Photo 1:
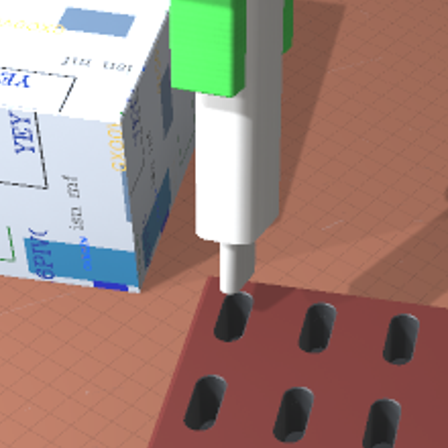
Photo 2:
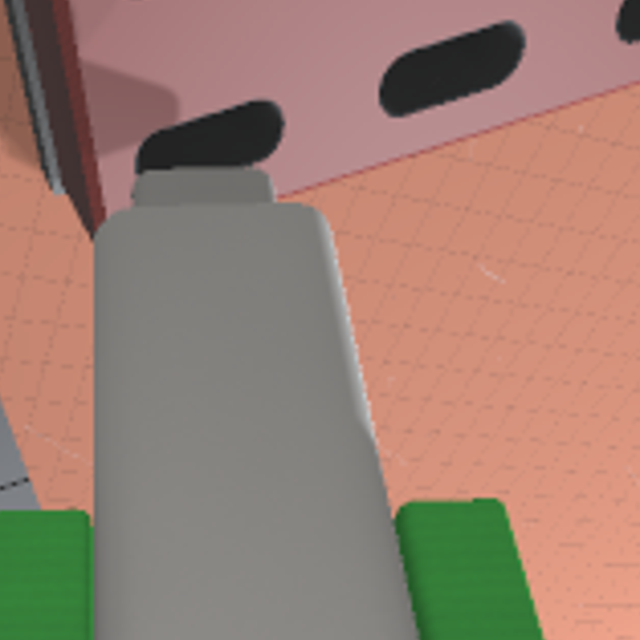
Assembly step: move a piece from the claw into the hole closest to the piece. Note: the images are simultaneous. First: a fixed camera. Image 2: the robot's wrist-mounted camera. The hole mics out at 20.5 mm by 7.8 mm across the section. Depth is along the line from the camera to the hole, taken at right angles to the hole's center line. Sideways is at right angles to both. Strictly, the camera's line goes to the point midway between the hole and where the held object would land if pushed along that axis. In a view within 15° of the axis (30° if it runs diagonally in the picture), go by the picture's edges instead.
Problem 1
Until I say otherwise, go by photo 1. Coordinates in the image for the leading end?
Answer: (237, 281)
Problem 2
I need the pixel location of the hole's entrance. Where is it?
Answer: (233, 316)
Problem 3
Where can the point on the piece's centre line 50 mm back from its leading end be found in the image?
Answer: (239, 109)
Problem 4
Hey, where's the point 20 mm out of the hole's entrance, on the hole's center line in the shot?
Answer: (231, 262)
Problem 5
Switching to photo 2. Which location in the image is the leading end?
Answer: (201, 187)
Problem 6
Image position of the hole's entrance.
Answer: (209, 146)
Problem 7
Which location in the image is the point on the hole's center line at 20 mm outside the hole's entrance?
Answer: (265, 222)
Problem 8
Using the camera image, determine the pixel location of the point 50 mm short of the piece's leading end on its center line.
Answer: (230, 467)
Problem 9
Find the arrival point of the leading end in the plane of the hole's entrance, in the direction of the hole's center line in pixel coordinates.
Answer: (178, 153)
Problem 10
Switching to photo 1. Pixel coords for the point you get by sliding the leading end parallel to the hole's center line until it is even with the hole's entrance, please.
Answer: (238, 306)
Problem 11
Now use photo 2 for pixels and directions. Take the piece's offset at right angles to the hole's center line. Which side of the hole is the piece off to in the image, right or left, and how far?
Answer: Left, 3.7 mm
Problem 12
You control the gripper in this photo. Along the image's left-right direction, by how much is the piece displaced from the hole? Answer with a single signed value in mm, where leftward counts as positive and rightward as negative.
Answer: +3.7 mm
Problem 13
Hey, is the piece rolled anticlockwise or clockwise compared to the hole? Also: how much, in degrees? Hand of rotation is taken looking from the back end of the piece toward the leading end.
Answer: Clockwise, 7 degrees
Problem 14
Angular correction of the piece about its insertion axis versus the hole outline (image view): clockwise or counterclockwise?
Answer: counterclockwise
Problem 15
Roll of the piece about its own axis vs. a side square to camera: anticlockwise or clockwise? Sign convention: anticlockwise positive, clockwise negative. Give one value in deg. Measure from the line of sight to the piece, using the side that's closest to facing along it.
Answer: -8
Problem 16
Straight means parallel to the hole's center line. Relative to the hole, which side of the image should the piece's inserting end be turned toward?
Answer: Left
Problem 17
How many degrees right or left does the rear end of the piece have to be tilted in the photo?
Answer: 15° right.
